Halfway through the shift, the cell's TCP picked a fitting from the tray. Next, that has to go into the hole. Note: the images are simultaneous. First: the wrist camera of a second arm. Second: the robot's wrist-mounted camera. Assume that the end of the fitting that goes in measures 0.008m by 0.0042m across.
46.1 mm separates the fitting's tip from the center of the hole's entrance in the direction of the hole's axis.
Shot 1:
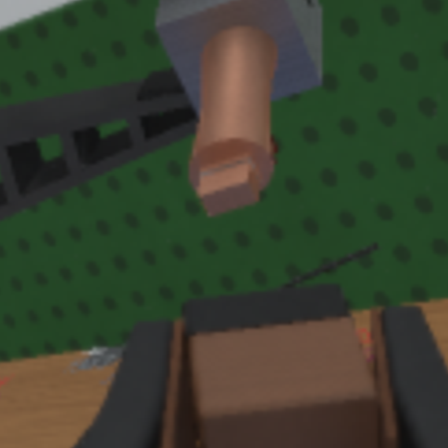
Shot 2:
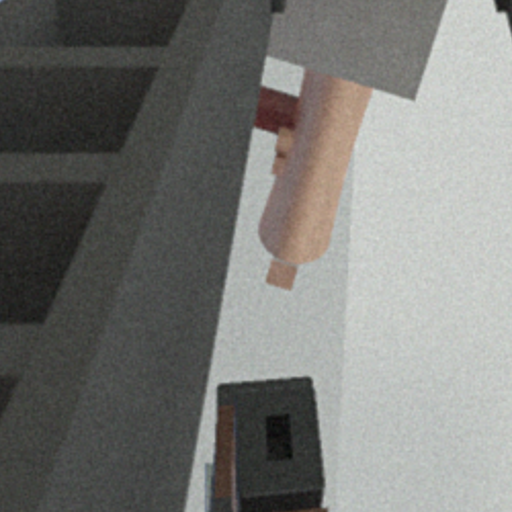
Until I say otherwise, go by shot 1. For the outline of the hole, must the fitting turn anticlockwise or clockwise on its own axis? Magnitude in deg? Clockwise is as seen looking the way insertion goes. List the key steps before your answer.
Across its tip, its midline runs from [203, 206] to [253, 191]
Matched to the hole, that would run from [201, 199] to [255, 198]
So it's rolled about 19° clockwise
Answer: 19° anticlockwise
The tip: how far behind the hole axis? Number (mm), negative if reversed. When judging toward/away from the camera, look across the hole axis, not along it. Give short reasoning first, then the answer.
Shot 1: tip at [228, 199], hole at [265, 345]
Shot 2: tip at [283, 270], hole at [278, 437]
Let g be the gap along the axis, d the offset away from shot 1's camera, and s the offset to the right in shot 1
s ≈ -0.1 mm
In shot 1 it looks 22.1 mm out along the axis: 0.51 g - 0.86 d = 22.1
In shot 2 it looks -1.5 mm across the axis (right is positive): -1.0 d - 0.01 s = -1.5
Solving: g = 45.9 mm, d = 1.5 mm
Answer: 1.5
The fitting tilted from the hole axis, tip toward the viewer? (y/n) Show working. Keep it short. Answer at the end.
Tip at [228, 199]
50 mm back along its center line: [241, 32]
If it were straight, that would be at [201, 84]
The difference has a component of 43.9 px toward the viewer
At about 5.37 px/mm, that's 43.9 / 5.37 = 8.2 mm
Its rear end leans asin(8.2 / 50) = 9° that way, so its tip points away from the viewer
Answer: no
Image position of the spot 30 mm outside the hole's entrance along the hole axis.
[238, 236]
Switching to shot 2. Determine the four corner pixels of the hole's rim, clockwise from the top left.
[264, 415], [289, 413], [293, 459], [267, 462]
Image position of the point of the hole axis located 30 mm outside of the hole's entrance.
[287, 334]
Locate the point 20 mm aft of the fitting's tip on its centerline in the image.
[314, 165]
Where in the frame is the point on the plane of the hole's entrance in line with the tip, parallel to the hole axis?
[270, 437]
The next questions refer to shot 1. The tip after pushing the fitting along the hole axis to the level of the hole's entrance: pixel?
[267, 356]
